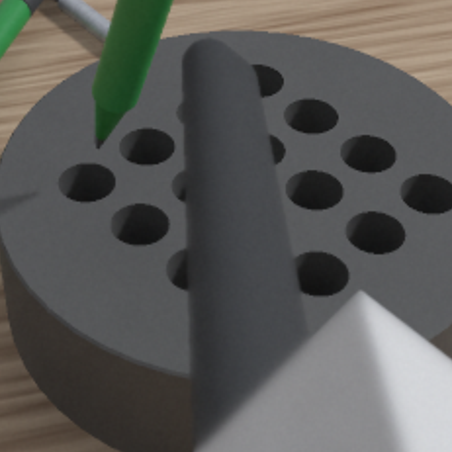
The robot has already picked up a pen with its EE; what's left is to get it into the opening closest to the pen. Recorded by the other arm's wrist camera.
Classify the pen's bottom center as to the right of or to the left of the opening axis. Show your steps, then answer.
Bottom at (97, 147), opening at (86, 182)
Gap along the axis ≈ 12.6 mm
Pushed straight in, it lands at (99, 187)
Its miss has a component of 12.5 px right
Scale that way ≈ 4.2 px/mm
Offset = 12.5 / 4.2 = 3.0 mm
Answer: right
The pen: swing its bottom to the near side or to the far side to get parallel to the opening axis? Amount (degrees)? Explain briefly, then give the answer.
If it were straight, the pen would be seen about 49° from end-on
It's seen about 31° from end-on
Its top leans 49 - 31 = 18° to the near side, so its bottom points to the far side
Answer: 18 degrees to the near side
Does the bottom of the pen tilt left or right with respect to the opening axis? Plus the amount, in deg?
11 degrees left
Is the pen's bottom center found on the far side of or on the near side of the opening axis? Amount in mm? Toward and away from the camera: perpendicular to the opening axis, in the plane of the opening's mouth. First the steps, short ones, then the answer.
Bottom at (97, 147), opening at (86, 182)
Gap along the axis ≈ 12.6 mm
Pushed straight in, it lands at (99, 187)
Its miss has a component of 5.5 px to the near side
Scale that way ≈ 2.87 px/mm
Offset = 5.5 / 2.87 = 1.9 mm
Answer: 1.9 mm to the near side
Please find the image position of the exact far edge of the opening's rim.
(85, 163)
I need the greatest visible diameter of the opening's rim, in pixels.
58
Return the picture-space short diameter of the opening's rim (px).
39
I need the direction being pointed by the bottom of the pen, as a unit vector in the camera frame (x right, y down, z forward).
[-0.21, 0.42, 0.88]
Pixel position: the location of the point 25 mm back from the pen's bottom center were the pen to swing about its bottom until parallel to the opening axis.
(93, 60)
